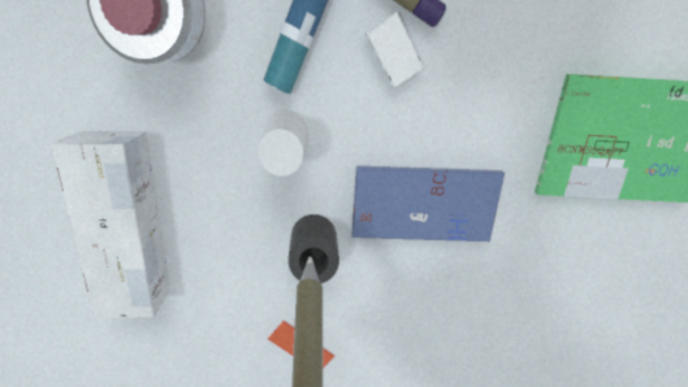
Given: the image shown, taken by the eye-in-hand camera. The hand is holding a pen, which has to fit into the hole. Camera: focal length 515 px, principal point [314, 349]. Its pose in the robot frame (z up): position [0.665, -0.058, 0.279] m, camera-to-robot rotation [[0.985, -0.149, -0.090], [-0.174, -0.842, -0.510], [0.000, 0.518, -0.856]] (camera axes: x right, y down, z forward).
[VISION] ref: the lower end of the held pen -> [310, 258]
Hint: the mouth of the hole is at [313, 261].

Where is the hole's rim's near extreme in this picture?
[313, 247]
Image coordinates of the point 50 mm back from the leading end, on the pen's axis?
[308, 351]
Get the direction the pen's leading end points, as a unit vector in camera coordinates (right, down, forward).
[0.01, -0.75, 0.66]
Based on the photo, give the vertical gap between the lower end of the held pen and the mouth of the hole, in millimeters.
44 mm
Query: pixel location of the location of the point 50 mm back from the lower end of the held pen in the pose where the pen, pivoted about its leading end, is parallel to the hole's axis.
[309, 315]
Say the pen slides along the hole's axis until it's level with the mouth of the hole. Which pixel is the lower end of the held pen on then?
[310, 224]
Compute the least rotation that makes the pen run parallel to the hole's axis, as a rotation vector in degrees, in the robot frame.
[-17, 4, 0]
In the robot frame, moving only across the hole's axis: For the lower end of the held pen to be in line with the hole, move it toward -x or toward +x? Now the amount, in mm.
-x, 2 mm
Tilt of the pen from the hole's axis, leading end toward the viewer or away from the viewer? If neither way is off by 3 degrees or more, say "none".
toward
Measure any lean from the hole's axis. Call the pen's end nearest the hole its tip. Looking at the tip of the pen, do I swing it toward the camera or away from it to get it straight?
Away
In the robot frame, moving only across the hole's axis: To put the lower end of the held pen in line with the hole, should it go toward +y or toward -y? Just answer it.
-y
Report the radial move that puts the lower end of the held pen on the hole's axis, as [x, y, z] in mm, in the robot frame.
[-2.0, -18.6, 0.0]
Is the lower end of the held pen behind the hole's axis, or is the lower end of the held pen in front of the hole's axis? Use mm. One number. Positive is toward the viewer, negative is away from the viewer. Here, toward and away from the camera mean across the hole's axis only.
19
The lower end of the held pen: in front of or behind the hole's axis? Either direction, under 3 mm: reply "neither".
in front
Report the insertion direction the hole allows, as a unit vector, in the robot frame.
[0.00, 0.00, -1.00]
